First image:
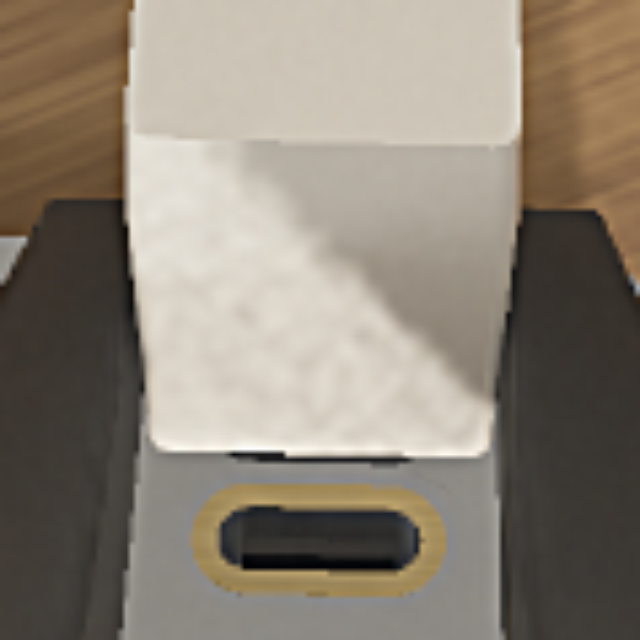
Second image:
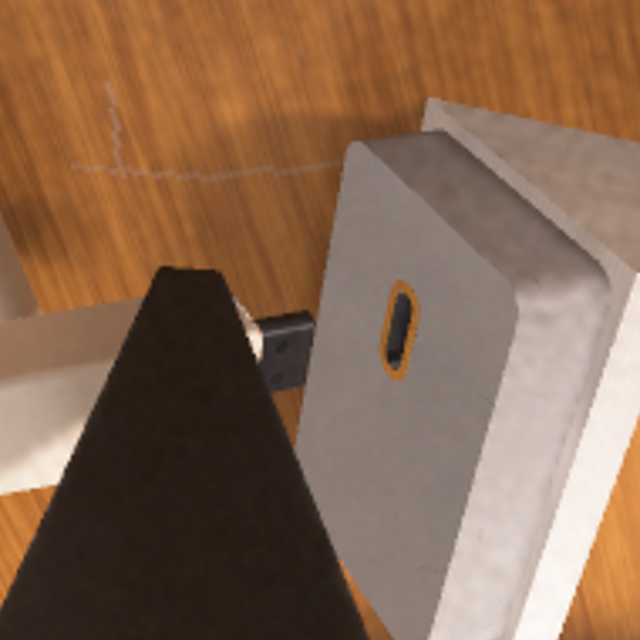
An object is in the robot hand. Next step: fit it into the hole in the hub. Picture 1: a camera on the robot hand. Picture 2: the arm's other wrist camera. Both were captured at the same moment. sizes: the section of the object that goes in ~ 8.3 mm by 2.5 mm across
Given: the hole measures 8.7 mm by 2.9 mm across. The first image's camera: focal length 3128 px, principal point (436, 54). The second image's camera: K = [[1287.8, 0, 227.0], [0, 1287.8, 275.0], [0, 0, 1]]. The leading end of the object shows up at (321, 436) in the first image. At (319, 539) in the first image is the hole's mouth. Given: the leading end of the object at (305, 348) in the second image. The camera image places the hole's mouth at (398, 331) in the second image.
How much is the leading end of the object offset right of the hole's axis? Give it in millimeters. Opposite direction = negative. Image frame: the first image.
0.1

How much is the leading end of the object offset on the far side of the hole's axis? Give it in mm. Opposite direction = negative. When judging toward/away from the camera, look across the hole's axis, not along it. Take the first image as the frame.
0.2

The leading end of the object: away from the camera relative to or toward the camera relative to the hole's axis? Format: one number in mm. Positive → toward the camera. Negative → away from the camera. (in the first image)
-0.2

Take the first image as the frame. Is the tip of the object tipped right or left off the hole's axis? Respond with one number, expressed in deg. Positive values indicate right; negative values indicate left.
0
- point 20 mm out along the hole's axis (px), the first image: (320, 327)
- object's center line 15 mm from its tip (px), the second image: (155, 378)
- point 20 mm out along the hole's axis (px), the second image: (208, 370)
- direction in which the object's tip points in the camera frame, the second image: [0.90, -0.15, 0.40]
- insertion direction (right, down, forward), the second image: [0.90, -0.16, 0.40]
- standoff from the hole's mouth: 10.1 mm
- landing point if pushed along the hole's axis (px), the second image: (398, 329)
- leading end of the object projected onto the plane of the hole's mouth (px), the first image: (320, 535)
